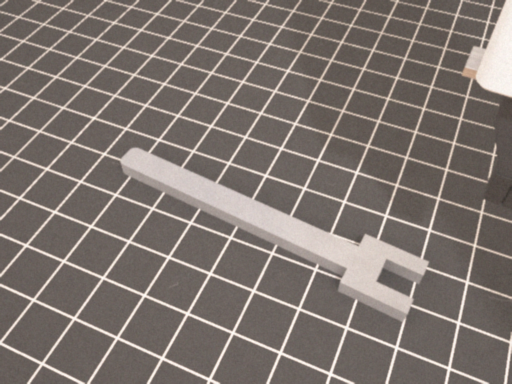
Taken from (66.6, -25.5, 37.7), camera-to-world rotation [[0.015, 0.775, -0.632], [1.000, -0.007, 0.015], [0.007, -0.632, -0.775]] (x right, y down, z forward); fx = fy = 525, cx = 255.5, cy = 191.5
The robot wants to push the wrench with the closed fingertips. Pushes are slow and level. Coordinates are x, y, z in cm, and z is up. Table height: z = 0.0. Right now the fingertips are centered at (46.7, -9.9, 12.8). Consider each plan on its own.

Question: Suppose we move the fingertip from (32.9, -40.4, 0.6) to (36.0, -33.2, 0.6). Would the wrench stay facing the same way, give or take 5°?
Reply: Yes

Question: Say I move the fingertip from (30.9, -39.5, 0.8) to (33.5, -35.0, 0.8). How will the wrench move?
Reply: It slides along with almost no turn.

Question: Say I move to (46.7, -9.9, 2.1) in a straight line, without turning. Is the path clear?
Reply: Yes

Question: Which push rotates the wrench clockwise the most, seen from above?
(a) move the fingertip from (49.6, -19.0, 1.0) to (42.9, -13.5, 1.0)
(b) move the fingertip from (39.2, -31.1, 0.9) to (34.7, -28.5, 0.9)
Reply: (b)
